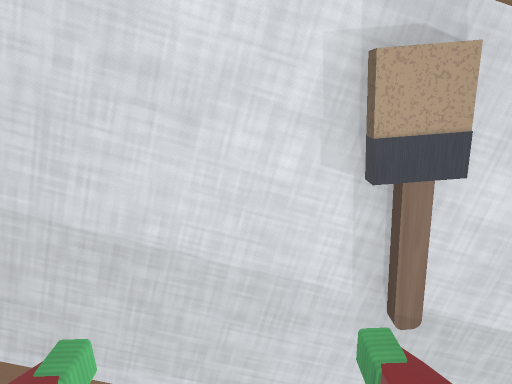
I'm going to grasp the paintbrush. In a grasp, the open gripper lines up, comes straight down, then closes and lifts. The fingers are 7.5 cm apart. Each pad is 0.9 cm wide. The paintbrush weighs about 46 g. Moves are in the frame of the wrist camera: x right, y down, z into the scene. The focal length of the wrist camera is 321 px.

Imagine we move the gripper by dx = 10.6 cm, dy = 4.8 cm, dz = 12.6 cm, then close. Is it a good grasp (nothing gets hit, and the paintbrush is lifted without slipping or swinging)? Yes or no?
No

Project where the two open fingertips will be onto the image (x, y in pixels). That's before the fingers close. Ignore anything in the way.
(345, 331) and (455, 326)

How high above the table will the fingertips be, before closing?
0.6 cm

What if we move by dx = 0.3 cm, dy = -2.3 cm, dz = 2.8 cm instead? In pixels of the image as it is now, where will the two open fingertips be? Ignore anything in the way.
(141, 254) and (342, 246)

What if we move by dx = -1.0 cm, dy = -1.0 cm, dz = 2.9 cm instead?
(105, 289) and (305, 282)

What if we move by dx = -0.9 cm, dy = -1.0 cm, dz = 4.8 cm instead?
(130, 275) and (302, 269)

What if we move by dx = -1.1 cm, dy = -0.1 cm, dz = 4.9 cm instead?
(126, 295) and (297, 289)

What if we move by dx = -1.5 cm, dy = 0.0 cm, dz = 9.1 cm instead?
(148, 273) and (280, 269)

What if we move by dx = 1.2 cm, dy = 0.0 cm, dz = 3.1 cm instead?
(166, 314) and (362, 306)

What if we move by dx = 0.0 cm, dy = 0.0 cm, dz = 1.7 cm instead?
(120, 329) and (340, 320)
